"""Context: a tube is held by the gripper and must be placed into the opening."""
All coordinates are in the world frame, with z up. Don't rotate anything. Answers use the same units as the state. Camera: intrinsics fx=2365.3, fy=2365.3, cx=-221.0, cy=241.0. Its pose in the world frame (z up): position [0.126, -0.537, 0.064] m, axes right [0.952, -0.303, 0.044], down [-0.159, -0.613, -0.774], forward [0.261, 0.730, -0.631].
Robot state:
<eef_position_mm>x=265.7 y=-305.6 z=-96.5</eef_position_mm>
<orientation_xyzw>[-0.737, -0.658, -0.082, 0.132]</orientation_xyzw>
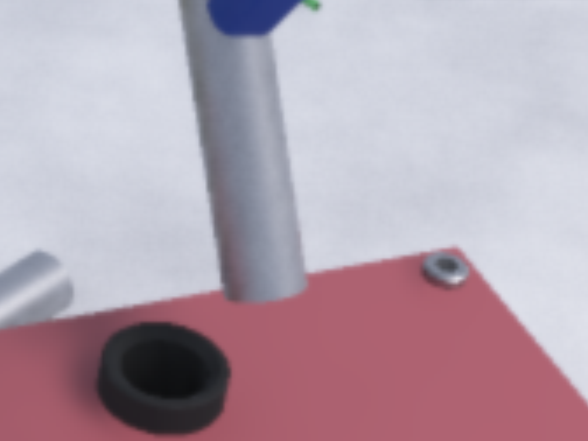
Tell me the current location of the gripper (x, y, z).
x=265.7 y=-305.6 z=-96.5
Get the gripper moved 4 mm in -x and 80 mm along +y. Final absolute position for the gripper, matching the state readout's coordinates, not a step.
x=261.7 y=-225.6 z=-96.5
